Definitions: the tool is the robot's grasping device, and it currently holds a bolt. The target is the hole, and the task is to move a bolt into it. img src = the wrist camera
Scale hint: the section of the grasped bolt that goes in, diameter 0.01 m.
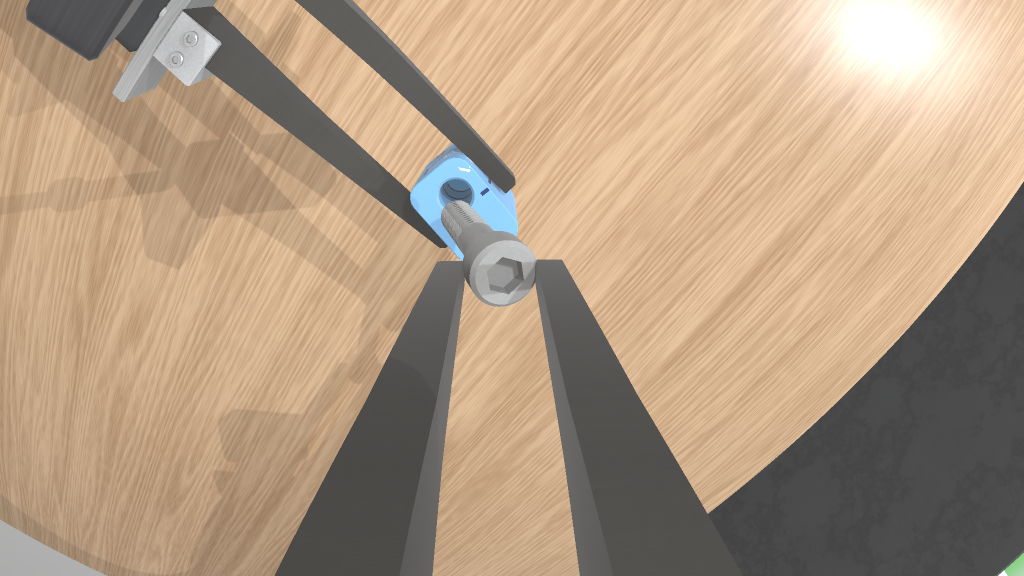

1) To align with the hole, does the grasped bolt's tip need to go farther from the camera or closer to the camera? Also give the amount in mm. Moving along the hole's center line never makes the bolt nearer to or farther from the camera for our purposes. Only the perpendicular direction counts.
3 mm closer
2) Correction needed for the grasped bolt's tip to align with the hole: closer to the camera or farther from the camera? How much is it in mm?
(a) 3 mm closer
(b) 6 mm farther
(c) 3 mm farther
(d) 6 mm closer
a
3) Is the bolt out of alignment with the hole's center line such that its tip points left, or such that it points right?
Left
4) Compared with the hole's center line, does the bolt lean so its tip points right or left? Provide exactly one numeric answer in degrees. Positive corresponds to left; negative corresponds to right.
16
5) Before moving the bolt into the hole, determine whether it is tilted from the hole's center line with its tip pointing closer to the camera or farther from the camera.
Farther
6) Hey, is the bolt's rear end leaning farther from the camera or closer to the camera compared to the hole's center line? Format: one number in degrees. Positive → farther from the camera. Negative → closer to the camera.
-5
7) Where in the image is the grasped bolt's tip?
[456, 215]
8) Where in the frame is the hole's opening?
[455, 196]
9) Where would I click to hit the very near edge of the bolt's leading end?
[460, 200]
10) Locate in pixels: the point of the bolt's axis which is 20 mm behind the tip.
[473, 236]
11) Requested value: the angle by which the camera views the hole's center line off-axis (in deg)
15
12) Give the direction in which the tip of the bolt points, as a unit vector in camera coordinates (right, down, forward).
[-0.31, -0.39, 0.87]
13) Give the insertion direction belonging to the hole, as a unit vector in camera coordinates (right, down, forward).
[-0.03, -0.42, 0.91]
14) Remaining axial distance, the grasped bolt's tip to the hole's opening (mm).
10 mm
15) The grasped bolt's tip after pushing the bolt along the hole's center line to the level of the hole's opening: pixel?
[458, 206]
